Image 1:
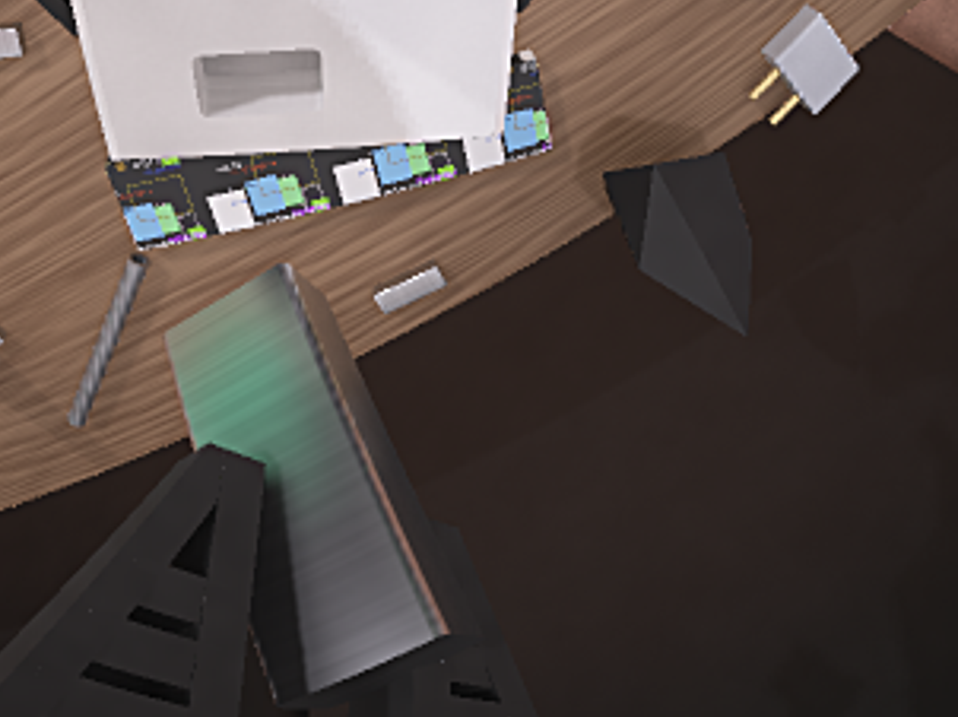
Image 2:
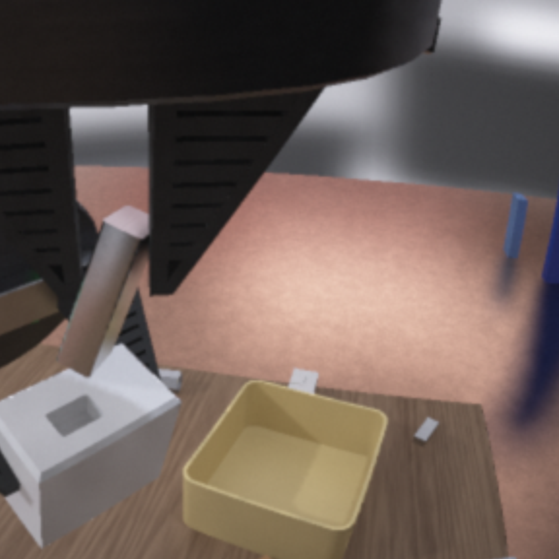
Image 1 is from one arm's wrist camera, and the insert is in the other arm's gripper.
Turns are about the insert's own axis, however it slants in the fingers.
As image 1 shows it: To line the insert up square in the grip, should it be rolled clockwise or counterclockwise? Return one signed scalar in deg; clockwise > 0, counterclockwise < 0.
-25
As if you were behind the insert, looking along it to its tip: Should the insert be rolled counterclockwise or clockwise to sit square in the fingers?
Counterclockwise
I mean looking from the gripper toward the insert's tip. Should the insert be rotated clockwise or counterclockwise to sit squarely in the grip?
Counterclockwise
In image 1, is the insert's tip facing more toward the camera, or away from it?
Away
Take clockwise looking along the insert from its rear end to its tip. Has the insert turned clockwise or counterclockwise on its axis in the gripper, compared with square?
Clockwise
